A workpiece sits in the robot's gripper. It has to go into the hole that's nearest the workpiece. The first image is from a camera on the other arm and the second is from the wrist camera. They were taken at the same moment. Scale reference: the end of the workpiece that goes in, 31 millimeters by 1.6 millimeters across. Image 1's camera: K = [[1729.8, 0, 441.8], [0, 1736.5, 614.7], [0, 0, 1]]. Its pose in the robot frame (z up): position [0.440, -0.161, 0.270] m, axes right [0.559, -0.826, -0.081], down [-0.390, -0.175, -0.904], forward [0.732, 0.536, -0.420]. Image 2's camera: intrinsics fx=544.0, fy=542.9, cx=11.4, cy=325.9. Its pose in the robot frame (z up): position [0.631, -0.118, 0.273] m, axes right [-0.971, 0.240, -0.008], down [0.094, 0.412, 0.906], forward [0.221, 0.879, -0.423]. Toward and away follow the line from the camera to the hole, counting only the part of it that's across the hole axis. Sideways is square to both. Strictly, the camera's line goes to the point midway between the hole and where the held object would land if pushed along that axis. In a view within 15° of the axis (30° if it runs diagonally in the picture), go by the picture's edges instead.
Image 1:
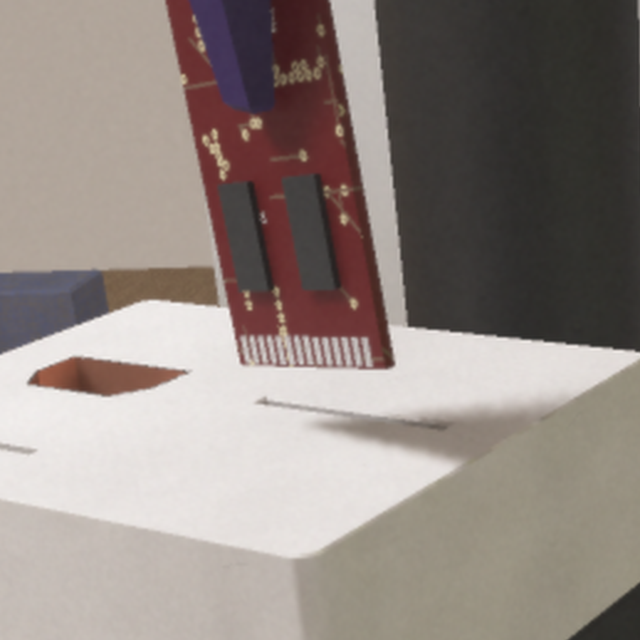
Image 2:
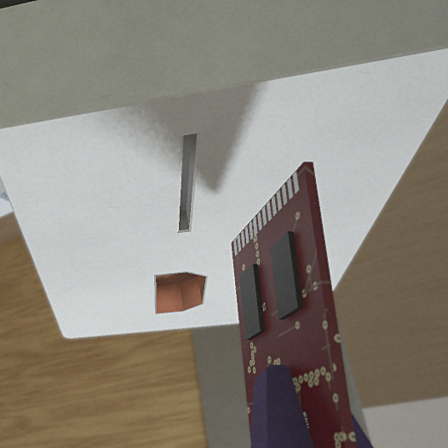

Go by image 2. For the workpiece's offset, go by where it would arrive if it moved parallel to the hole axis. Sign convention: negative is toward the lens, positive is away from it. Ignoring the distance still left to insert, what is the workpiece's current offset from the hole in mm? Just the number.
-3

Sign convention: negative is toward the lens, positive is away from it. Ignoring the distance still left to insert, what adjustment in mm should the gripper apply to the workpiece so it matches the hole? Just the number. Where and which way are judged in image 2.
3

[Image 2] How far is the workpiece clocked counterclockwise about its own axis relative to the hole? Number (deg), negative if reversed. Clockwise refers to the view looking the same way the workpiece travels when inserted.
-14

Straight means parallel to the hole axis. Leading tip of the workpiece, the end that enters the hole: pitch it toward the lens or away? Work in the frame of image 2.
Away

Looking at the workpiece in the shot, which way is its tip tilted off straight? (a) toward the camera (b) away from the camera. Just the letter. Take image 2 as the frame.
a
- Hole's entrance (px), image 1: (351, 412)
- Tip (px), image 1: (314, 366)
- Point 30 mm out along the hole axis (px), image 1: (327, 191)
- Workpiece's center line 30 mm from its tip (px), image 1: (267, 123)
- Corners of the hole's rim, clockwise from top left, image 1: (256, 402), (266, 397), (452, 423), (442, 429)
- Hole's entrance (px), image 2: (186, 189)
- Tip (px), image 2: (266, 207)
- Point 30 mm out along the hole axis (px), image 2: (207, 314)
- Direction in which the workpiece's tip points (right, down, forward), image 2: [0.02, -0.96, 0.28]
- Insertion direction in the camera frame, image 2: [0.01, -0.91, 0.42]
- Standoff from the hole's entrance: 11 mm
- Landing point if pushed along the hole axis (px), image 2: (255, 162)
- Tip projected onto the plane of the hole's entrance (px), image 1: (323, 447)

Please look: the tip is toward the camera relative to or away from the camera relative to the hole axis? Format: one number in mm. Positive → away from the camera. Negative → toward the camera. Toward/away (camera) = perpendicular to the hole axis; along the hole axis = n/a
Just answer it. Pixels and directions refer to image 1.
-13

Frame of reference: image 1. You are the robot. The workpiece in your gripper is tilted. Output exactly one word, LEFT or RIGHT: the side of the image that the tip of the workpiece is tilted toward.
RIGHT

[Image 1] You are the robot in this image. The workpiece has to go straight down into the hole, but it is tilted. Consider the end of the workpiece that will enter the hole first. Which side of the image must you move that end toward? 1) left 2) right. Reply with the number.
1

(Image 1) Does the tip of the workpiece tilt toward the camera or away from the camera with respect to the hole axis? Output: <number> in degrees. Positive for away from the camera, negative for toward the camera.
-7

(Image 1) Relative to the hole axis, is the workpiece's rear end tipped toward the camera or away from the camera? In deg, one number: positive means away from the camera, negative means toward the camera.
+7
